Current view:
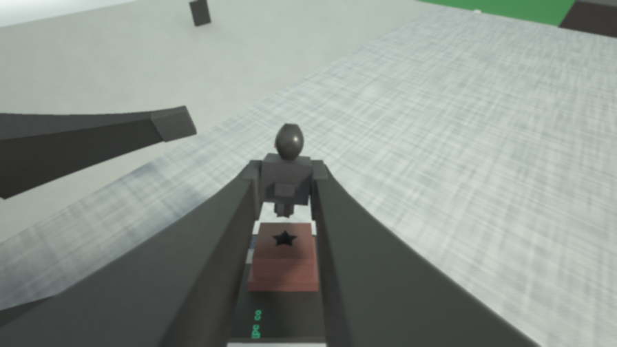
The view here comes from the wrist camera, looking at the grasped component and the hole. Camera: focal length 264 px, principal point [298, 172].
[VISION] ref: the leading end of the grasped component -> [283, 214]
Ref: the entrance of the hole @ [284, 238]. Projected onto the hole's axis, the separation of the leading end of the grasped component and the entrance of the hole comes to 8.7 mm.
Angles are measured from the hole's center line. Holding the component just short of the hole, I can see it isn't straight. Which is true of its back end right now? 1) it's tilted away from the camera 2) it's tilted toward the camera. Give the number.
1
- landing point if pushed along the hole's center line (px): [283, 230]
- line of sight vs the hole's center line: 53°
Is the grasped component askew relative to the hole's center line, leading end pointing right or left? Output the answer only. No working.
left
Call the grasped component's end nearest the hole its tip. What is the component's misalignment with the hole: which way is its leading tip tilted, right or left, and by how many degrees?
Left, 5 degrees
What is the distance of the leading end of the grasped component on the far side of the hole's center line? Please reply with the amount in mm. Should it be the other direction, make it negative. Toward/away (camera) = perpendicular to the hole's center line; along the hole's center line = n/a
5.8
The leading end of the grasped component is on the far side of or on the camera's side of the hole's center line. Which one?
far side
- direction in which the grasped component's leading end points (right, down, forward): [-0.09, 0.97, 0.23]
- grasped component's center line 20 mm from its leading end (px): [287, 171]
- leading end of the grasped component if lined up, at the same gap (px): [284, 222]
